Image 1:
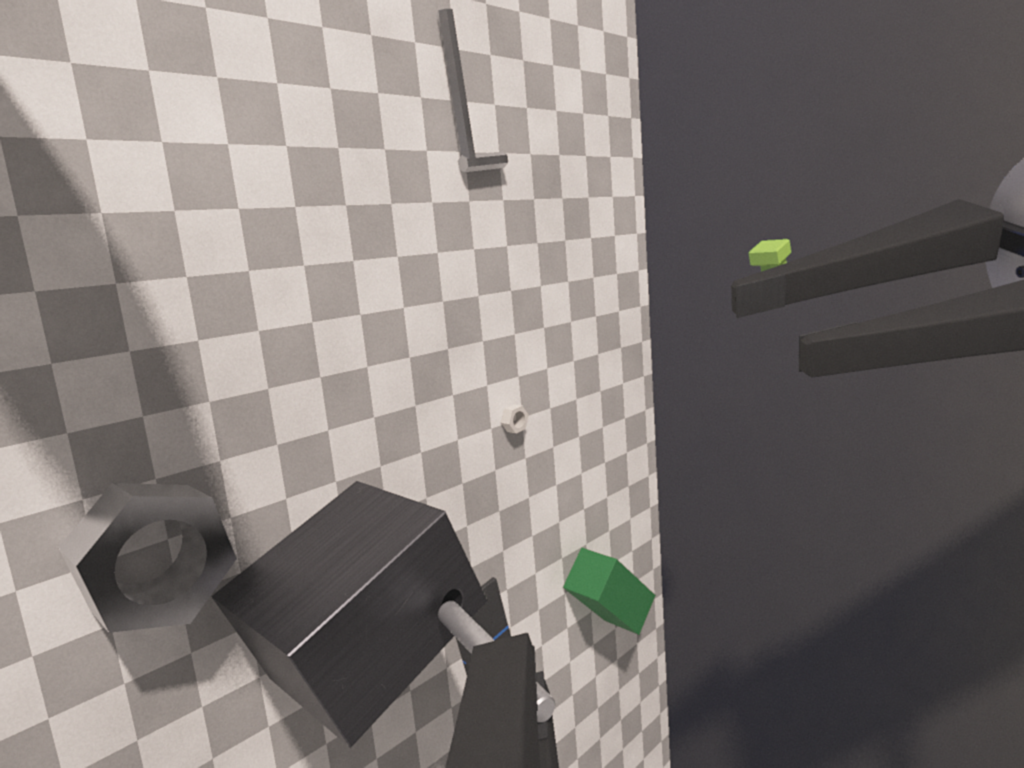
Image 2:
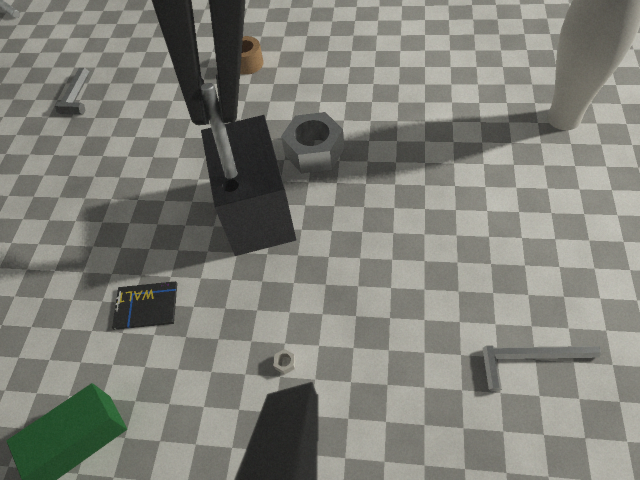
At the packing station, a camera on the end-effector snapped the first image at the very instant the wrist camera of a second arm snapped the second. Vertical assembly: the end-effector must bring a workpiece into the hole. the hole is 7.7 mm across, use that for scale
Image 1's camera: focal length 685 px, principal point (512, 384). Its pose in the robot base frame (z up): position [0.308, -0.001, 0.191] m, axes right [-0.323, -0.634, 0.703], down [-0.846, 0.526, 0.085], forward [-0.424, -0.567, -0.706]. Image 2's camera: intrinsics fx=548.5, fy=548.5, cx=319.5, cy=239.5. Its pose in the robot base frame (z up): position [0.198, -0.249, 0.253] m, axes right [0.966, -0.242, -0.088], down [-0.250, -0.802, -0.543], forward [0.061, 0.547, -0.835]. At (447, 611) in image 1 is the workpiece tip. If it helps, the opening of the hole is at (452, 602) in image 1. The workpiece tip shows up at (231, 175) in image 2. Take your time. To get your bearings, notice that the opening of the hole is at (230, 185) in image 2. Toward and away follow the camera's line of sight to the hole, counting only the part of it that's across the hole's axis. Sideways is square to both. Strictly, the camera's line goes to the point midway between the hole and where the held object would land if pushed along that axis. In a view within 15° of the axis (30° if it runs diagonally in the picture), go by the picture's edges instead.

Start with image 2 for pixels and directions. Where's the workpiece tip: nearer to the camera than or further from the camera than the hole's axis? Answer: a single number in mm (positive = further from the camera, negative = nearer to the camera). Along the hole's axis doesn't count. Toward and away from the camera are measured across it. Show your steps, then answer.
Image 2: leading end at (231, 175), hole at (230, 185)
Image 1: leading end at (447, 611), hole at (452, 602)
Let g be the gap along the axis, d the offset away from image 2's camera, and s the offset to the right in image 2
s ≈ 2.0 mm
In image 2 it looks 4.5 mm out along the axis: 0.66 g + 0.75 d = 4.5
In image 1 it looks -0.3 mm out along the axis: 0.71 g - 0.26 d - 0.65 s = -0.3
Solving: g = 2.7 mm, d = 3.6 mm
So: 3.6
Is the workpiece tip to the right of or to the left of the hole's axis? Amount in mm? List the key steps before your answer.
Leading end at (231, 175), hole at (230, 185)
Gap along the axis ≈ 2.7 mm
Pushed straight in, it lands at (232, 178)
Its miss has a component of 4.0 px to the right
Scale that way ≈ 2.03 px/mm
Offset = 4.0 / 2.03 = 2.0 mm
So: right, 2.0 mm
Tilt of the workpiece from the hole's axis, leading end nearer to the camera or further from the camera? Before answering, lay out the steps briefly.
If it were straight, the workpiece would be seen about 42° from end-on
It's seen about 56° from end-on
Its rear end leans 56 - 42 = 14° further from the camera, so its leading end points nearer to the camera
So: nearer
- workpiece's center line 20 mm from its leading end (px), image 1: (482, 647)
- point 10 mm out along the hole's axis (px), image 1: (476, 614)
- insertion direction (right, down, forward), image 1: [-0.70, -0.09, 0.71]
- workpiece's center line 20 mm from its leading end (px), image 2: (222, 141)
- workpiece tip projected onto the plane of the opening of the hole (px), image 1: (441, 608)
